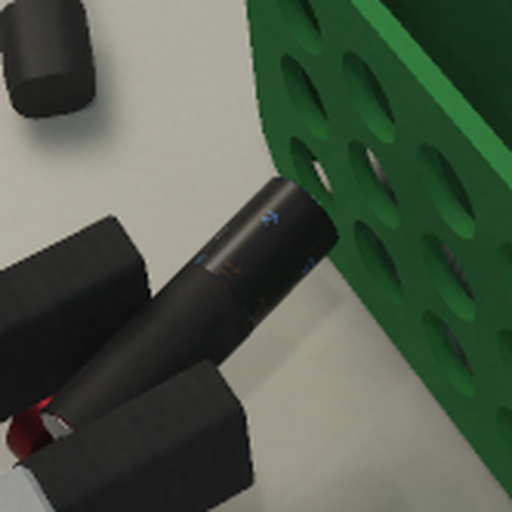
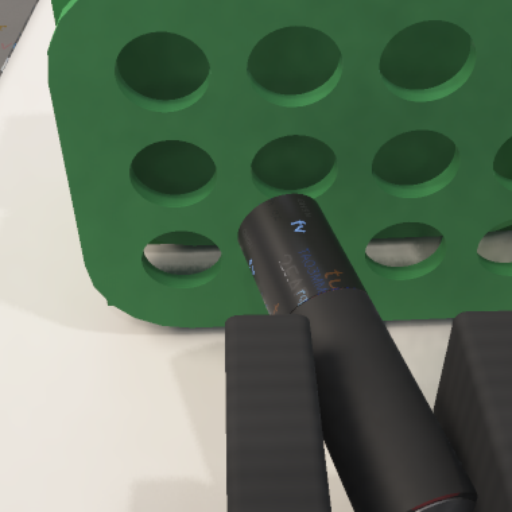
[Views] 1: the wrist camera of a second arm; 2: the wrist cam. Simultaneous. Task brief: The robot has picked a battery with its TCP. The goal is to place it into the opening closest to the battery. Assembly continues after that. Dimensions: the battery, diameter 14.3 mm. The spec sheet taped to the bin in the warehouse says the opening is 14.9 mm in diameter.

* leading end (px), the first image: (305, 209)
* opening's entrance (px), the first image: (373, 183)
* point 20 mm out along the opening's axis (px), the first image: (260, 243)
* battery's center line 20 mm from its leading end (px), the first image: (216, 300)
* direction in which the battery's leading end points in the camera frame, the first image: [0.64, -0.63, 0.44]
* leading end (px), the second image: (278, 224)
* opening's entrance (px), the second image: (294, 169)
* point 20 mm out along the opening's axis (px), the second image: (304, 255)
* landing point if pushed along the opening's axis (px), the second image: (275, 182)
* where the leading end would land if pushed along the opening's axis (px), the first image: (362, 179)

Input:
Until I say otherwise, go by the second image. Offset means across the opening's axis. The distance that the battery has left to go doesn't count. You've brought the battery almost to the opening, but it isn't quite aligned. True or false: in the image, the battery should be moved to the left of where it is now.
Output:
False

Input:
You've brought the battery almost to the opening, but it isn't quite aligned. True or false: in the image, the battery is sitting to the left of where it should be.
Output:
True

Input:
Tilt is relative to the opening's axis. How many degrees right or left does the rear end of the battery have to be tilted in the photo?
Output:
16.4° left.

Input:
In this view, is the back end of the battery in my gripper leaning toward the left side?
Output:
No

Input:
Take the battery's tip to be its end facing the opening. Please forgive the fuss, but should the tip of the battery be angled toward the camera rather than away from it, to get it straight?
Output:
No

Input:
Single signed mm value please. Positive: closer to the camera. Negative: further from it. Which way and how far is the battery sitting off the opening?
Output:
-2.3

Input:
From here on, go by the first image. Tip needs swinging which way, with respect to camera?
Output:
Toward the camera.

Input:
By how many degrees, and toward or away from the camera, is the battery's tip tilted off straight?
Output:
5.3 degrees, away from the camera.
